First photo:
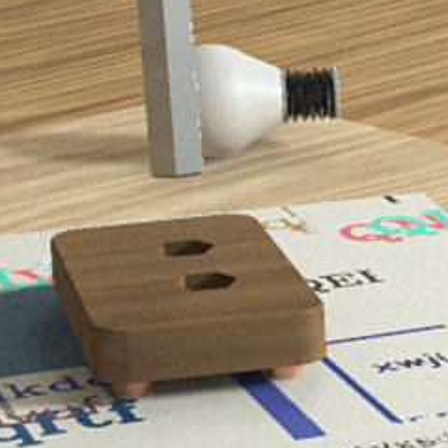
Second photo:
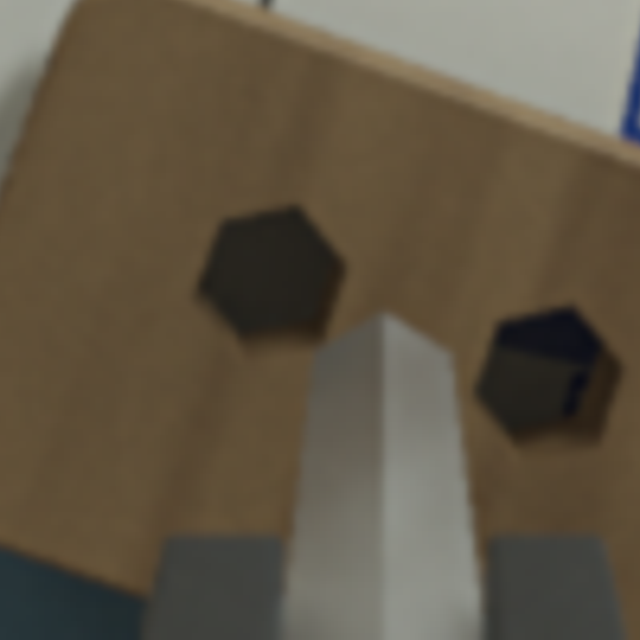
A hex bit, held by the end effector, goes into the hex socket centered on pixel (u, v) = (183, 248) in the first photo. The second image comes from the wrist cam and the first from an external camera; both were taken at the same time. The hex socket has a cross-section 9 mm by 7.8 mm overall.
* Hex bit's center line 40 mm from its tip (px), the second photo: (382, 607)

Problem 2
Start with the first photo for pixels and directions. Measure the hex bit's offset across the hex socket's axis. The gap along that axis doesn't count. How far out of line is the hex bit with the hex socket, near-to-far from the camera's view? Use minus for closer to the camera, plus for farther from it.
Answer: -6.0 mm

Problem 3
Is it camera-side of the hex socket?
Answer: Yes.
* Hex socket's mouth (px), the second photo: (270, 283)

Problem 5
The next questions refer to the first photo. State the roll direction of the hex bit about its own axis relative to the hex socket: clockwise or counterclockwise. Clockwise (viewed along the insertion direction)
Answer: Counterclockwise
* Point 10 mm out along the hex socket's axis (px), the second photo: (281, 322)

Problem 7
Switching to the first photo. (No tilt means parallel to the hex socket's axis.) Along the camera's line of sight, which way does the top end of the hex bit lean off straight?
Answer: Away from the camera

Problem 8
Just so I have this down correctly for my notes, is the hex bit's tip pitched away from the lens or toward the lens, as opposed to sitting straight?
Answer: Toward
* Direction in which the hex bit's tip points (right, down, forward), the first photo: [0.08, 0.99, 0.08]
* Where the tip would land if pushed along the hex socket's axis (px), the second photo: (361, 340)
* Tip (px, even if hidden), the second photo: (381, 394)
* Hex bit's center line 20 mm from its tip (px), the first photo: (166, 31)
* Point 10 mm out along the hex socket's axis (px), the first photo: (179, 180)
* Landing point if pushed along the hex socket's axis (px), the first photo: (182, 260)
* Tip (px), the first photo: (177, 174)
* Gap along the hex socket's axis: 12.4 mm
